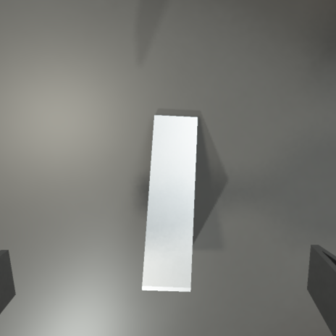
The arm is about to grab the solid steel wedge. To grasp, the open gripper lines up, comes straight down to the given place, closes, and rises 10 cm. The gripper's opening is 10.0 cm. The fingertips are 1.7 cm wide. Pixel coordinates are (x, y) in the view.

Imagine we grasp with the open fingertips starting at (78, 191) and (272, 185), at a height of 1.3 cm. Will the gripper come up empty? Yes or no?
No
